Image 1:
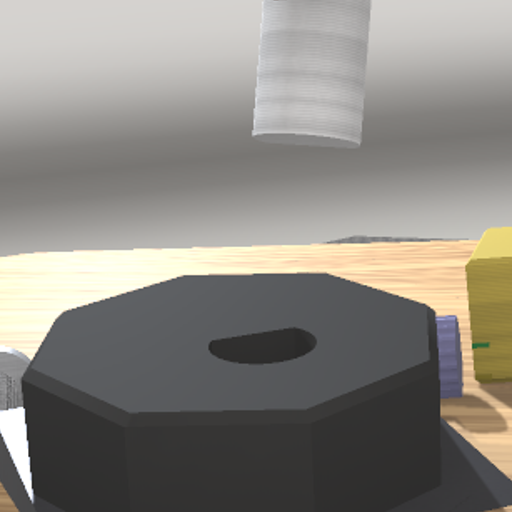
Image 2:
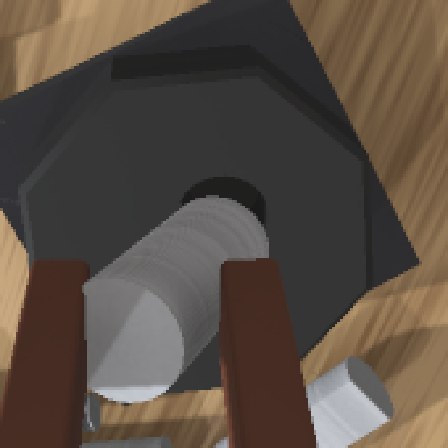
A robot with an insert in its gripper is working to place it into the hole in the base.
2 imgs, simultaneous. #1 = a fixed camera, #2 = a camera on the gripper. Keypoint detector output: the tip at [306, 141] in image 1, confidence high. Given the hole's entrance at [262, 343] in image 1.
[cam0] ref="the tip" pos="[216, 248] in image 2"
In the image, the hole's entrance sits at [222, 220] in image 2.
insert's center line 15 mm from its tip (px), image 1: [315, 31]
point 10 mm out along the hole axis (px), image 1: [259, 275]
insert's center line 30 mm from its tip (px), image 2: [129, 332]
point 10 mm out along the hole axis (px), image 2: [226, 243]
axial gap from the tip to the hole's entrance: 28.2 mm
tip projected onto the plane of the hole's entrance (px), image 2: [205, 180]
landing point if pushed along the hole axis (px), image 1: [314, 337]
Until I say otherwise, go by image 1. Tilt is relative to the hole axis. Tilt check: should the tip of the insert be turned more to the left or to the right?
right
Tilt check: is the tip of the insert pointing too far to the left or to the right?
left
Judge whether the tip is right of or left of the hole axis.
right
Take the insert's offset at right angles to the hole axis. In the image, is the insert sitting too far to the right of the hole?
Yes
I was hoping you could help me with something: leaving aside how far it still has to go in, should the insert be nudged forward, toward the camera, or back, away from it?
forward
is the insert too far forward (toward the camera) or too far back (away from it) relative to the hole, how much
too far back, 1.6 mm
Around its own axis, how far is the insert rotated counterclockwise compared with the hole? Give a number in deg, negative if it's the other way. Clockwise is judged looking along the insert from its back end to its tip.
-28
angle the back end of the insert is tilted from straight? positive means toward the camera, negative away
-21°
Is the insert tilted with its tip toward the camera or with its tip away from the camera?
It's tilted 21° with its tip toward the camera.
